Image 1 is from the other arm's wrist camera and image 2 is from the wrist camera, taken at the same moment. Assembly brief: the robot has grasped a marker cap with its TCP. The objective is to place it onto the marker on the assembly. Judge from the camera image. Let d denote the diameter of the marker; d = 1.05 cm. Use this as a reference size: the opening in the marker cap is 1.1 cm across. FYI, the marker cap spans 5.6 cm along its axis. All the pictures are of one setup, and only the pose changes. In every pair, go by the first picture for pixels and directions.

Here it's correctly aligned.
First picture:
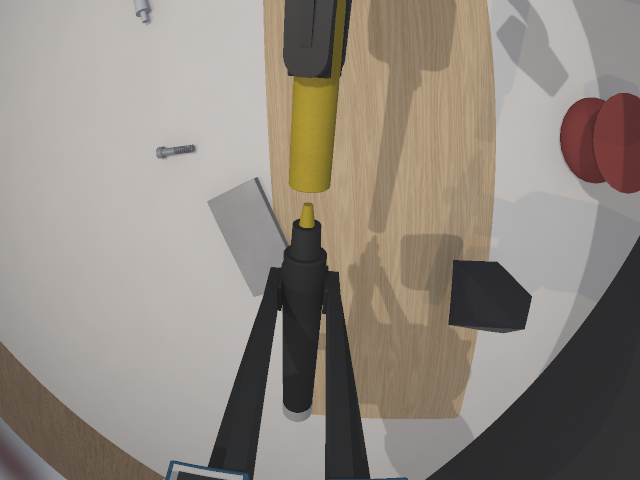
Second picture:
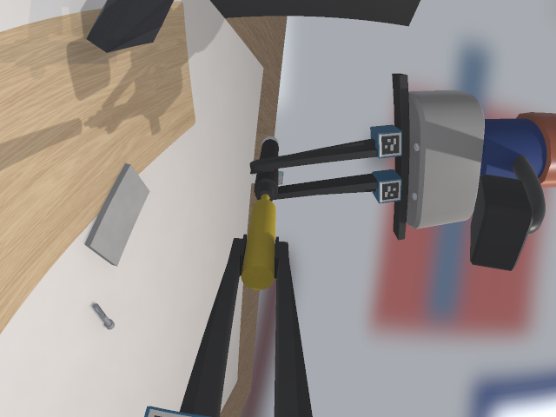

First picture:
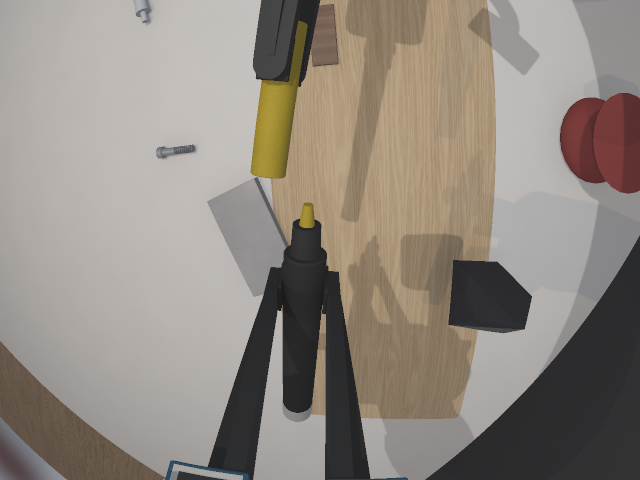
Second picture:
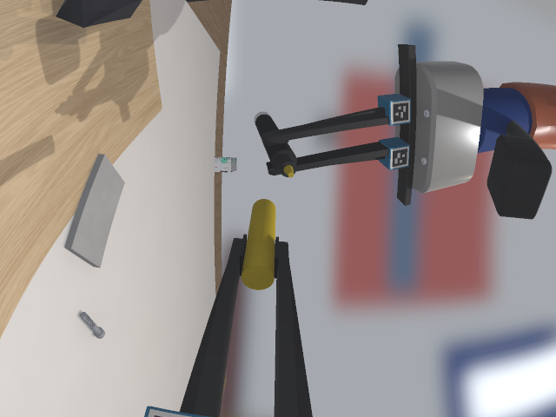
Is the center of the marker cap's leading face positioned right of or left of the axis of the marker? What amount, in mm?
Left, 14 mm

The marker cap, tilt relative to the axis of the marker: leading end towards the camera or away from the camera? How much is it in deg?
Towards, 9 degrees

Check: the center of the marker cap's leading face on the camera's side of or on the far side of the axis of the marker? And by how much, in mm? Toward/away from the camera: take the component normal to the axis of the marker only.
Far side, 19 mm

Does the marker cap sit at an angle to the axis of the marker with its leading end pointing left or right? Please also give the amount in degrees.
Left, 5 degrees
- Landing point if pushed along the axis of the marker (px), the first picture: (267, 181)
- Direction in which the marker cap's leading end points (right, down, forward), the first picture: [-0.15, 0.93, 0.34]

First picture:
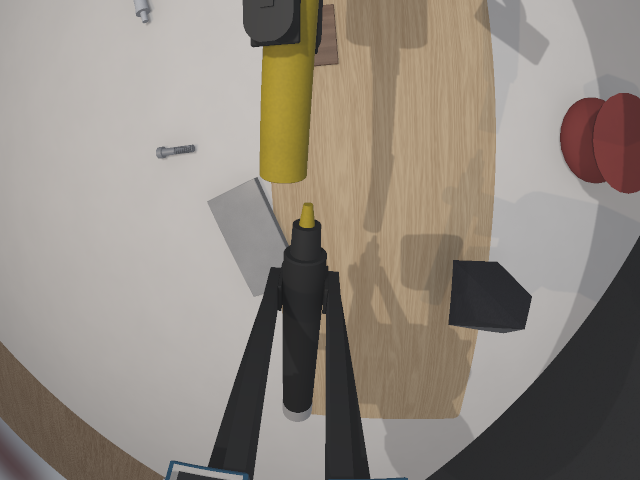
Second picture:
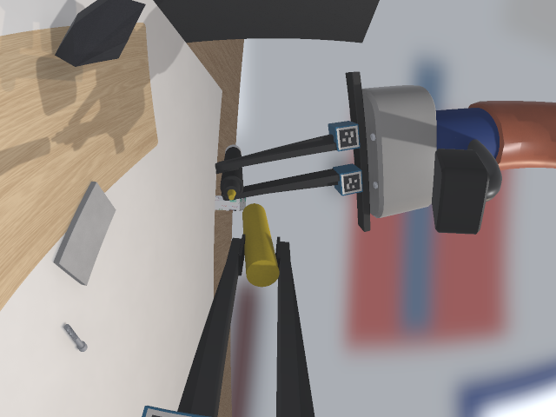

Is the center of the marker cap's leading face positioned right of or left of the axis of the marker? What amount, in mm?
Left, 8 mm

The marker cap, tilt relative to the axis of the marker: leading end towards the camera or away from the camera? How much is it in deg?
0 degrees

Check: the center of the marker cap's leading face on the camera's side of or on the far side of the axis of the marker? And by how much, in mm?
Camera's side, 11 mm

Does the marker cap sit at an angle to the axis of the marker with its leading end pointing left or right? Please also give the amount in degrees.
0 degrees
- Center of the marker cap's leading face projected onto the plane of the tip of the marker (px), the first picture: (282, 218)
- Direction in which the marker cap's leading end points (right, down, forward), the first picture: [-0.07, 0.87, 0.50]

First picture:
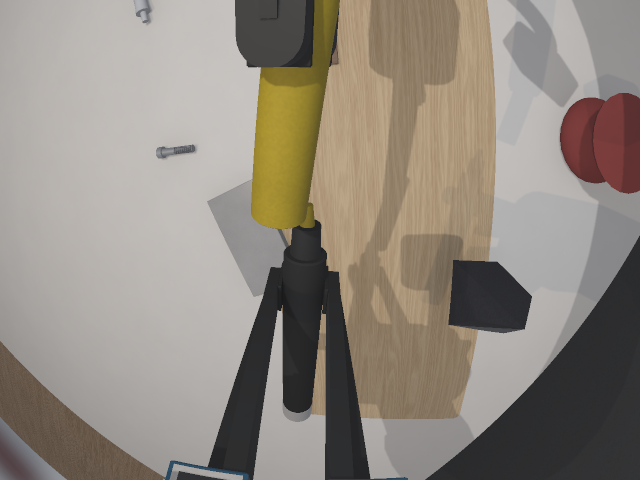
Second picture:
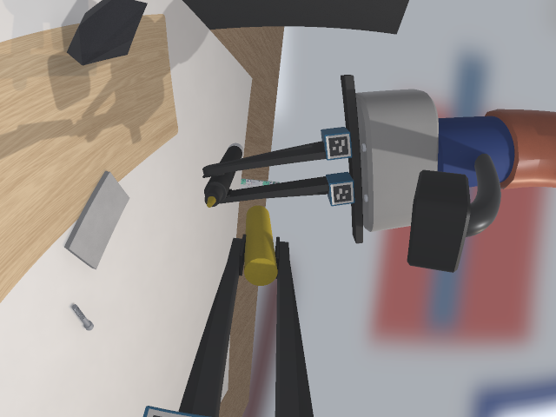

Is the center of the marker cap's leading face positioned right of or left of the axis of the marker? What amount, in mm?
Left, 8 mm

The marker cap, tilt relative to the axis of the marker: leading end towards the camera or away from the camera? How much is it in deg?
Away, 6 degrees

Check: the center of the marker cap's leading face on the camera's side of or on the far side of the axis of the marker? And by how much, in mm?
Camera's side, 28 mm

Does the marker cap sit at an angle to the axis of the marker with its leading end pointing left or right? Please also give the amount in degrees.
Left, 4 degrees
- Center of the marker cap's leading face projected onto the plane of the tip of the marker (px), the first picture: (278, 250)
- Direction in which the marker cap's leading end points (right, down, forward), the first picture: [-0.14, 0.81, 0.57]
